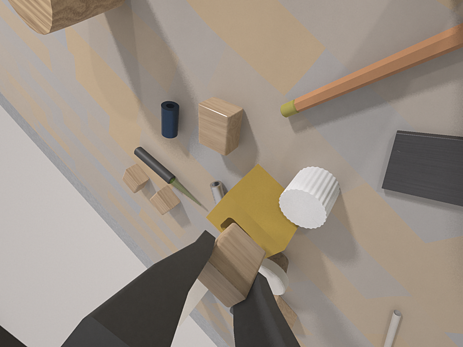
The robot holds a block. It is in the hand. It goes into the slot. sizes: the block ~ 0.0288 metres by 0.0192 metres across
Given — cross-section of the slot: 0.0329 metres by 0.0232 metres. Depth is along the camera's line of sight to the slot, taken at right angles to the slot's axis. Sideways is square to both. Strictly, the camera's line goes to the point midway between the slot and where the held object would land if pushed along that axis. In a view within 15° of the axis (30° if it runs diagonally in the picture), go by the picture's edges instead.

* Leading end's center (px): (242,243)
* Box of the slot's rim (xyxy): [218, 215, 261, 255]
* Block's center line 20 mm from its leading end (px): (228,266)
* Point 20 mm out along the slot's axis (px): (223,254)
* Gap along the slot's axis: 17 mm
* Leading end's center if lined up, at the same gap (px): (226,251)
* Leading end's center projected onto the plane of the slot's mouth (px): (255,226)
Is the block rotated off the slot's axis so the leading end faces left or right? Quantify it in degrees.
Left, 5°
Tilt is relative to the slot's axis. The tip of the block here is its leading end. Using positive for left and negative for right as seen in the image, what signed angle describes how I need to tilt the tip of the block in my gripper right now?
-5°
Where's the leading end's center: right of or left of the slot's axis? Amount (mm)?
Right, 5 mm
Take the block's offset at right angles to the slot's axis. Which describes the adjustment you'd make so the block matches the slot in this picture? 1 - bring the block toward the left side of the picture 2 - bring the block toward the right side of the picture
1
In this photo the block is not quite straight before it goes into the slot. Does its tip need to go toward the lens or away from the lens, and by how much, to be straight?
Toward the lens, 13°
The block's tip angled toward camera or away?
away
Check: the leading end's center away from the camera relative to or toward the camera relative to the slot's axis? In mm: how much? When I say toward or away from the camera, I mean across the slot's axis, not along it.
Toward, 25 mm
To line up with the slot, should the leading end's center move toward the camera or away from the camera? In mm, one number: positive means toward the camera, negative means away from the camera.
-25
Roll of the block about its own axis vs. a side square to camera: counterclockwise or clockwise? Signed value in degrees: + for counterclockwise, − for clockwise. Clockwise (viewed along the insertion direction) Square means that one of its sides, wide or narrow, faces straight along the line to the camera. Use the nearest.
-14
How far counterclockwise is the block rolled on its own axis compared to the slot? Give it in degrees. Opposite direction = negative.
-1
